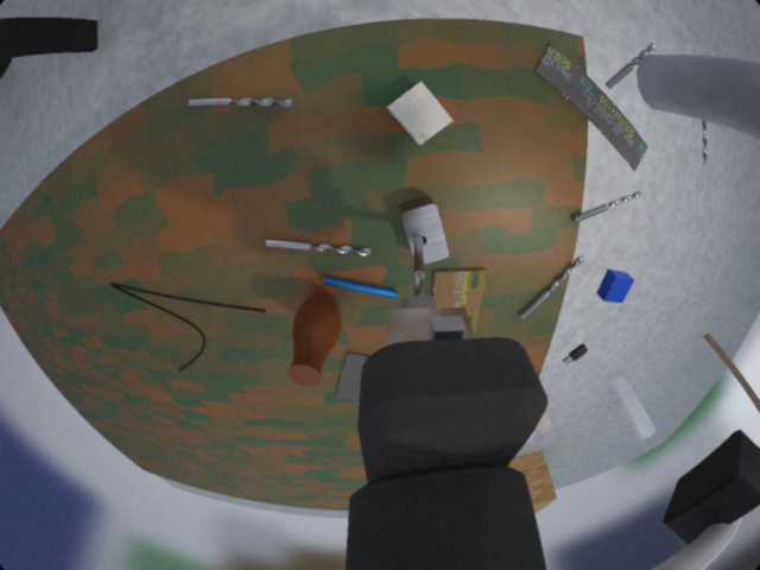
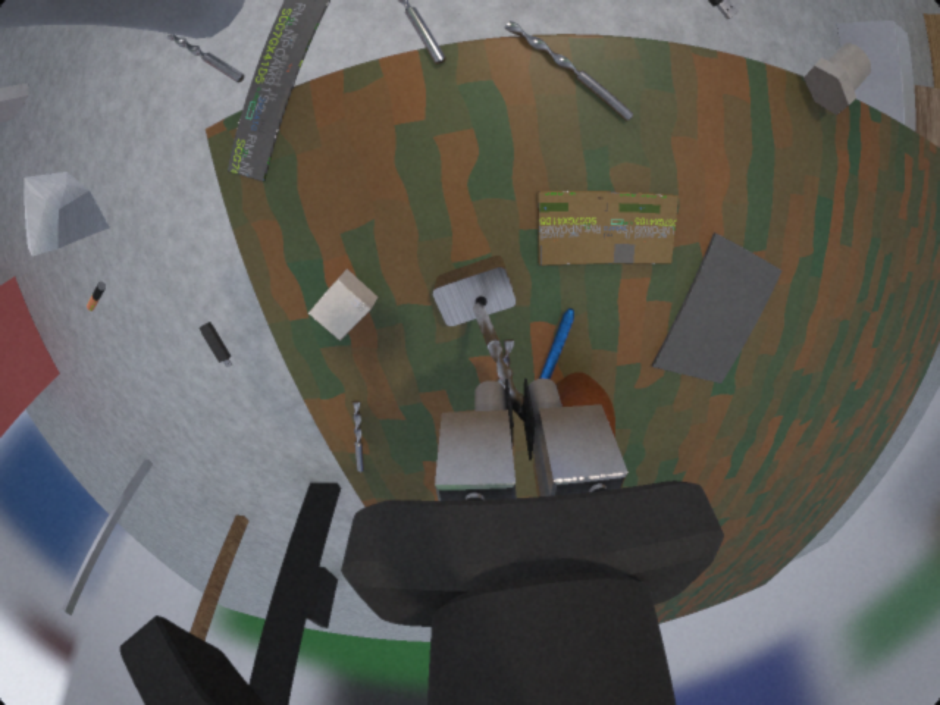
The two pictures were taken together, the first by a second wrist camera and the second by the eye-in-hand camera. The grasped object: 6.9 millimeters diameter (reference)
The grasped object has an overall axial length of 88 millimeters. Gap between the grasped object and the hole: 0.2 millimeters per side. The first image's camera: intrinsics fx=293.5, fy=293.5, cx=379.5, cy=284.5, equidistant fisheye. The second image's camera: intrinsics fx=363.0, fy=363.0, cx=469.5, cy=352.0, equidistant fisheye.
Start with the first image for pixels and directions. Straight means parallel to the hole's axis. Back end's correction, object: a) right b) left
a
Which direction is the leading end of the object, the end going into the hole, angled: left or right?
right
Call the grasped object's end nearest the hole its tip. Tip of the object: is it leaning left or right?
Right.
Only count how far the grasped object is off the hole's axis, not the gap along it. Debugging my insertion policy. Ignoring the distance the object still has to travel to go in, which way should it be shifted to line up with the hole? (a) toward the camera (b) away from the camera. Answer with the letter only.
b
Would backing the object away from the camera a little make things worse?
No
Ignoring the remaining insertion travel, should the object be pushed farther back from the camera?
Yes.
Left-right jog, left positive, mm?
-2 mm
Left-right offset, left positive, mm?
2 mm
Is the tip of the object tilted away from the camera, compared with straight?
No
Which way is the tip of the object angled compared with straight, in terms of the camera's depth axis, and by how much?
Toward the camera, 9°
